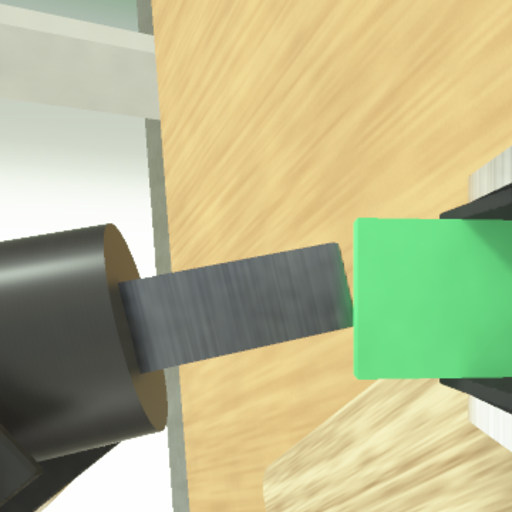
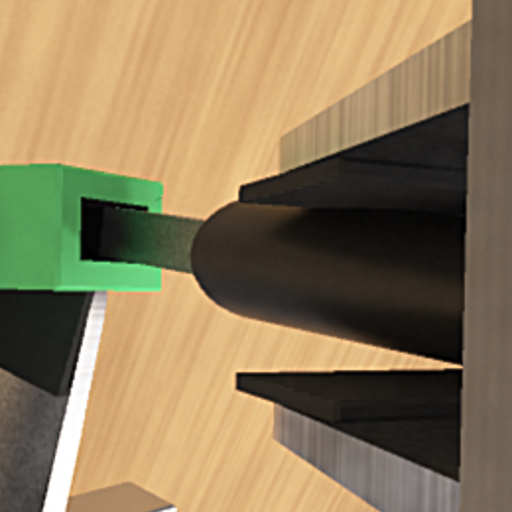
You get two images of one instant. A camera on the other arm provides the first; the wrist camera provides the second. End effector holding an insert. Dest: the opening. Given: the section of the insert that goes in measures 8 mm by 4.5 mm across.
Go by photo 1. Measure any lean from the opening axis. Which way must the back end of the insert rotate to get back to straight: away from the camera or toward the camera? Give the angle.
Away from the camera, 7.3°
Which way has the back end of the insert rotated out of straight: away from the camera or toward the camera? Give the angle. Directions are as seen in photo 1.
Toward the camera, 7.3°
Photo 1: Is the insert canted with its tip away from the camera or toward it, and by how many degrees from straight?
Tip away from the camera, 7.3°
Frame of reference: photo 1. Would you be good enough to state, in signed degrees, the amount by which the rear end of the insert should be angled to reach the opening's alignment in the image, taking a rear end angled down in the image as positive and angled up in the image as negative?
-12.4°
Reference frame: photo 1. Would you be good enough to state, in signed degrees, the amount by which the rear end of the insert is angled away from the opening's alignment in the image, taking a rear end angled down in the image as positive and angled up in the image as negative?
+12.4°
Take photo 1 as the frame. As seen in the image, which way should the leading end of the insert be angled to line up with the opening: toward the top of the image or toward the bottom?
bottom
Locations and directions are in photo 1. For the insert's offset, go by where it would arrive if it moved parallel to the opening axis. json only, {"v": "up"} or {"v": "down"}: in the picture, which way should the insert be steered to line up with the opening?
{"v": "down"}
